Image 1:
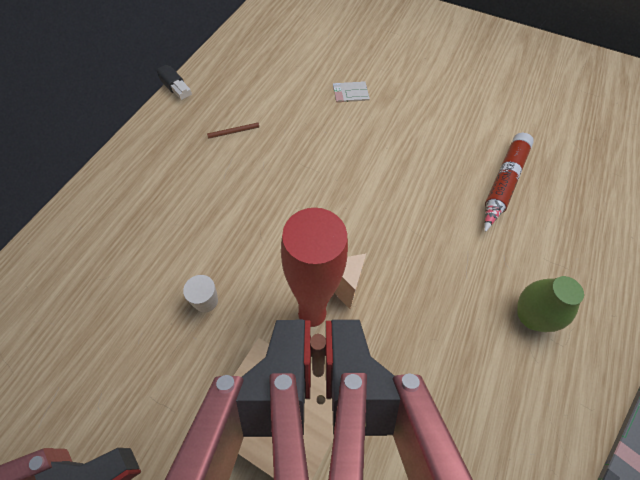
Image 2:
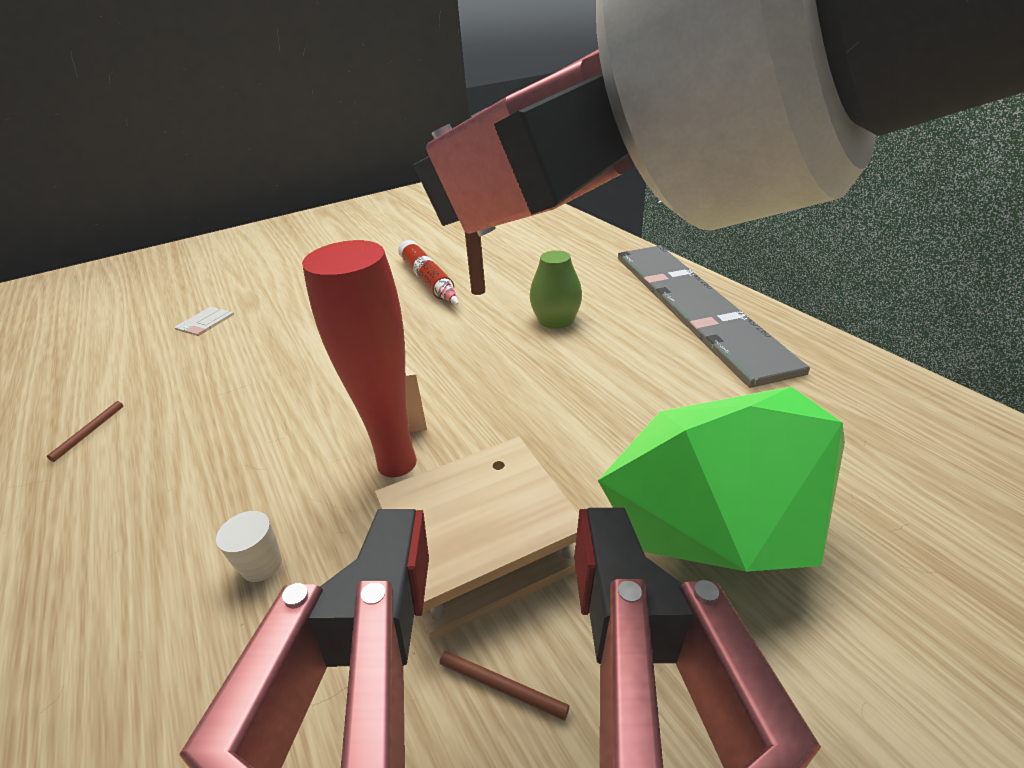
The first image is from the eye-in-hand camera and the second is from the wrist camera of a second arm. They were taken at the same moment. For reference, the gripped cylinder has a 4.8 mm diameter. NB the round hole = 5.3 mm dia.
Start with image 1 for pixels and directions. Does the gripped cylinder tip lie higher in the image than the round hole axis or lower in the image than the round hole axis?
lower
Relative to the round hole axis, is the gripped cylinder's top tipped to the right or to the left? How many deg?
left, 1°
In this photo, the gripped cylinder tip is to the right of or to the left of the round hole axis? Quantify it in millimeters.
left, 3.4 mm
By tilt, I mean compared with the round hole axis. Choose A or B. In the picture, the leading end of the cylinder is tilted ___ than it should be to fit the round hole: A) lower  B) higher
B
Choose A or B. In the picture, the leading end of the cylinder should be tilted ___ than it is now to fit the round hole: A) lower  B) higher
A
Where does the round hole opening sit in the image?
(320, 399)
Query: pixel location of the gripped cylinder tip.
(318, 371)
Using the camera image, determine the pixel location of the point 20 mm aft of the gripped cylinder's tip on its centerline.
(318, 360)
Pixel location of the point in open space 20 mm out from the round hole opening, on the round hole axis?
(321, 393)
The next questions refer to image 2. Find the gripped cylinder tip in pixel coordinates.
(478, 291)
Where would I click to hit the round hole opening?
(498, 465)
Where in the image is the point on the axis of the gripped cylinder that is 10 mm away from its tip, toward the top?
(475, 263)
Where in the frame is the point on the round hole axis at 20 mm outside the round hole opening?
(494, 430)
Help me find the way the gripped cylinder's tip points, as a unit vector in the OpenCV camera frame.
[0.06, 0.77, 0.64]
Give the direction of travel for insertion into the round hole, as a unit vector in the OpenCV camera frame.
[0.06, 0.79, 0.61]
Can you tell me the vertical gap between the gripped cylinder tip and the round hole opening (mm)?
84.0 mm
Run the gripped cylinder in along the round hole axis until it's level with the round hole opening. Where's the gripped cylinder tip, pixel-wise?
(497, 472)
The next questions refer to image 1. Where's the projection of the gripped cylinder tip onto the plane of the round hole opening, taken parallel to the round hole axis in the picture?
(314, 403)
